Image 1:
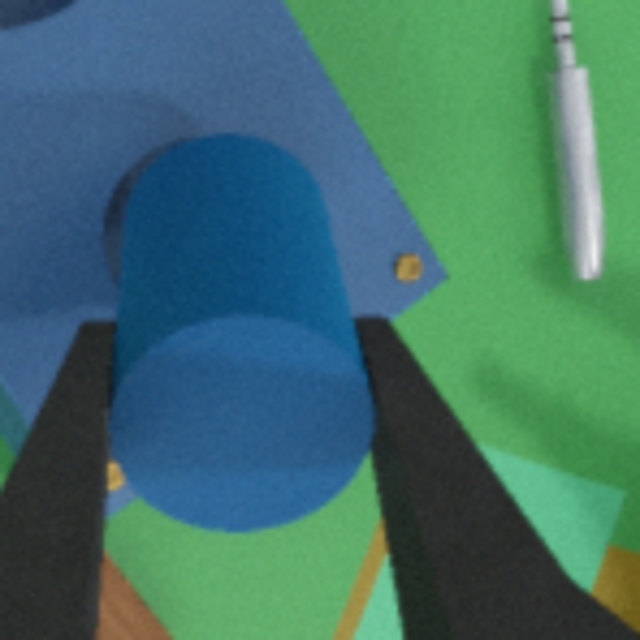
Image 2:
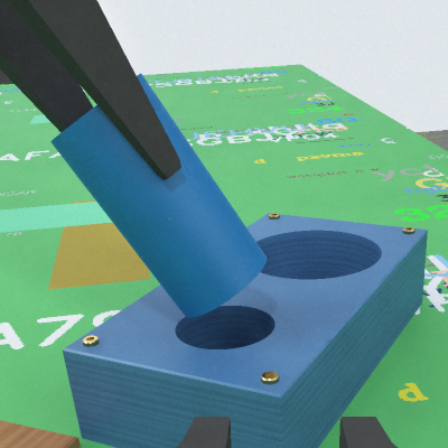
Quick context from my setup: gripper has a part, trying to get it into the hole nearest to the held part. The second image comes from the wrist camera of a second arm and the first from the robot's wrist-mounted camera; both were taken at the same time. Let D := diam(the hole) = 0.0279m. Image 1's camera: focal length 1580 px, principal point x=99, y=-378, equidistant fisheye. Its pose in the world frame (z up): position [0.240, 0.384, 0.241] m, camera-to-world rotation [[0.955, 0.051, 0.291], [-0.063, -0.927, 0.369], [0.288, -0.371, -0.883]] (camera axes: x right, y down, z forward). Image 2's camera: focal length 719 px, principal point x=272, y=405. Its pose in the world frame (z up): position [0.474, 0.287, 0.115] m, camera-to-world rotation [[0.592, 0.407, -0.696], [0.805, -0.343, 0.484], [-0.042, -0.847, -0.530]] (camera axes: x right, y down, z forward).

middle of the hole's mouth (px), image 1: x=197, y=235
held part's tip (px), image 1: x=225, y=225
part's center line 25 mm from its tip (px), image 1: x=232, y=307
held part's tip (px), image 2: x=225, y=285
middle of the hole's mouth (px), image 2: x=225, y=326
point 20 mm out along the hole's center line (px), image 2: x=219, y=257
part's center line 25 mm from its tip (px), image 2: x=168, y=208
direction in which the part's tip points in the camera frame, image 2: [0.55, 0.73, 0.42]
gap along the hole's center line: 11.7 mm
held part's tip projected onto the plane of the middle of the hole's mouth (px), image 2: x=228, y=324
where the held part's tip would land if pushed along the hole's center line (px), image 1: x=195, y=227
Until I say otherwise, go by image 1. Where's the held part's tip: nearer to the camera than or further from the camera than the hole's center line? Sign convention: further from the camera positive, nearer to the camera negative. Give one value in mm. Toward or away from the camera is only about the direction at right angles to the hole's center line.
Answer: -0.2
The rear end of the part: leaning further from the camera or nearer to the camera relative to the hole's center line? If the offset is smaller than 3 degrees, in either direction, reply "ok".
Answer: nearer
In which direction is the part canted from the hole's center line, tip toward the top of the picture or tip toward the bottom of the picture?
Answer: up
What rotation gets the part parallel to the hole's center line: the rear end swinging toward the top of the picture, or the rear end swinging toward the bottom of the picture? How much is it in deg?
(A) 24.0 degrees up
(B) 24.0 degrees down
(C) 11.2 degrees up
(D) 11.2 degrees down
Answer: A
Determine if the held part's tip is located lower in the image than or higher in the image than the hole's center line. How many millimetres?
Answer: 1.1 mm higher
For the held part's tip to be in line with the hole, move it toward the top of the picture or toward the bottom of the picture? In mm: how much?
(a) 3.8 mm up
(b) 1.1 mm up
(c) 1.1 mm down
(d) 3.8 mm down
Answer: c
